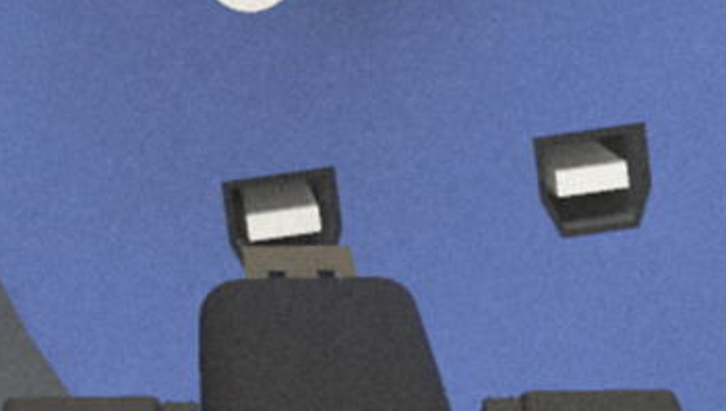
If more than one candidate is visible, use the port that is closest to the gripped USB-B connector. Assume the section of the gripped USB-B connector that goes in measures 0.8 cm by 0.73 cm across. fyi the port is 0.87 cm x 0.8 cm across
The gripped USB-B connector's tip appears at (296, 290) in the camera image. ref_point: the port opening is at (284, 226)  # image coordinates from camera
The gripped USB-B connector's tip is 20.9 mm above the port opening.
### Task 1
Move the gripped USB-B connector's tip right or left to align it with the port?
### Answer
Right
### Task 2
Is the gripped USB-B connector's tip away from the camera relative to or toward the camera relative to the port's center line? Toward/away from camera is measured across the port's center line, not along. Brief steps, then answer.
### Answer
Tip at (296, 290), port at (284, 226)
Gap along the axis ≈ 20.9 mm
Pushed straight in, it lands at (273, 219)
Its miss has a component of 9.4 px toward the camera
Scale that way ≈ 11.02 px/mm
Offset = 9.4 / 11.02 = 0.9 mm
=> Toward
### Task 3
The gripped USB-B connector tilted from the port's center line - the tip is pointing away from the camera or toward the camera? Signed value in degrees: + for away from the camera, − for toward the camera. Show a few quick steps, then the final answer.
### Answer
Tip at (296, 290)
10 mm back along its center line: (305, 349)
If it were straight, that would be at (310, 333)
The difference has a component of 13.6 px away from the camera
At about 14.01 px/mm, that's 13.6 / 14.01 = 1.0 mm
Its tail end leans asin(1.0 / 10) = 6° that way, so its tip points toward the camera
=> -6
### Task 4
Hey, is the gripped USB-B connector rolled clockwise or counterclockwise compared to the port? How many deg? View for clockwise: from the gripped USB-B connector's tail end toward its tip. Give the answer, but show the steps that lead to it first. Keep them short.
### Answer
Across its tip, its midline runs from (243, 291) to (349, 289)
Matched to the port, that would run from (244, 297) to (349, 283)
So it's rolled about 7° clockwise
=> Clockwise, 7°
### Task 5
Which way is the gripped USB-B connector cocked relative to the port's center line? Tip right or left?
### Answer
Right
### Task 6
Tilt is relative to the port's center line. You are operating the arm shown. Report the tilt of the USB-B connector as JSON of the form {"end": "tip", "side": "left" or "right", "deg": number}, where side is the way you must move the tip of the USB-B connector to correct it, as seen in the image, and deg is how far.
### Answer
{"end": "tip", "side": "left", "deg": 4}
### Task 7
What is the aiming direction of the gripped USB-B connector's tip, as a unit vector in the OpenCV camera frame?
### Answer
[-0.01, -0.19, 0.98]
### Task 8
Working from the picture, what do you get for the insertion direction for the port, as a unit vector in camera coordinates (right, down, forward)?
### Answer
[-0.04, -0.07, 1.00]
